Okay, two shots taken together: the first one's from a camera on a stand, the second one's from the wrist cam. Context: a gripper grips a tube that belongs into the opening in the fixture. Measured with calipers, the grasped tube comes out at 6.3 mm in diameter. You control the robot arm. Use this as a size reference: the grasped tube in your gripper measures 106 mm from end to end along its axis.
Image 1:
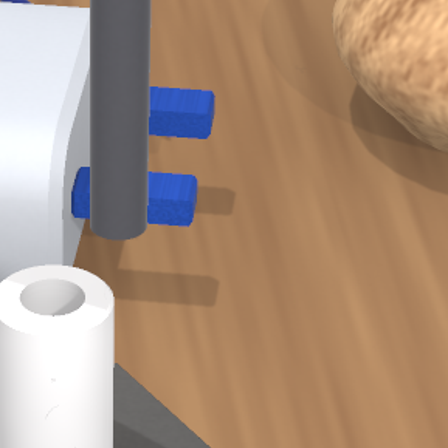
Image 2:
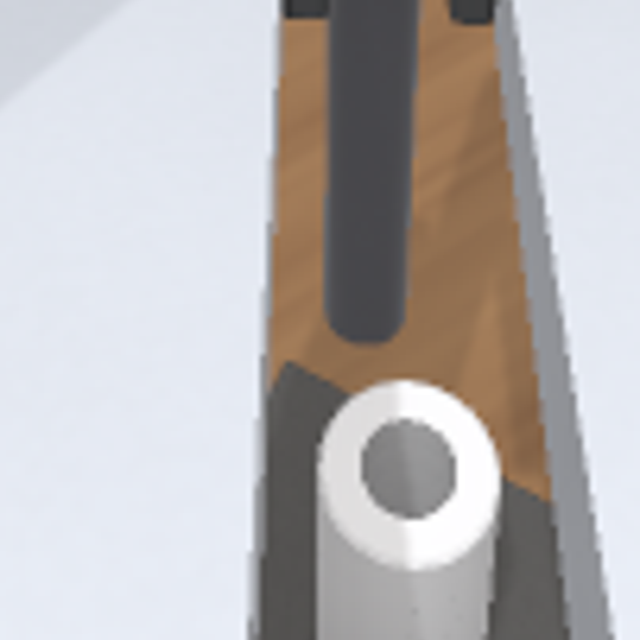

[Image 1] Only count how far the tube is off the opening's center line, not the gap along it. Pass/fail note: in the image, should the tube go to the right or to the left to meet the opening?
To the left
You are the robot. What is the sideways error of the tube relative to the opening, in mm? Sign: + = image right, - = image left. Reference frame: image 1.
+7.2 mm
